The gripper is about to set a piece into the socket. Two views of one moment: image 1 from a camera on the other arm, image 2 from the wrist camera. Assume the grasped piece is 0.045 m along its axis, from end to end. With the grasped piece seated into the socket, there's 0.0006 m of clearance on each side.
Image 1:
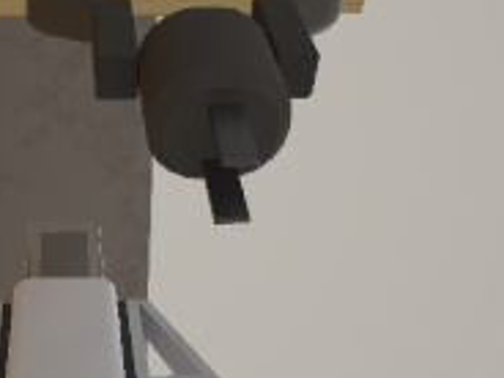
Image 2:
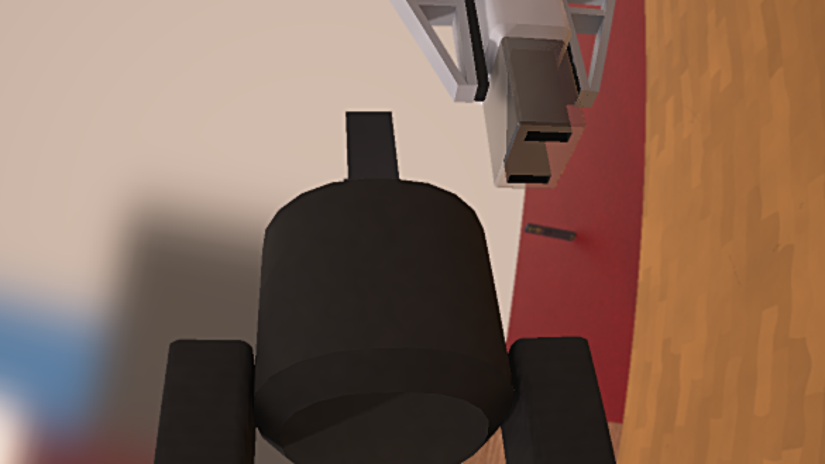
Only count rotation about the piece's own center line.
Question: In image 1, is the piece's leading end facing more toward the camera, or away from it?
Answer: toward
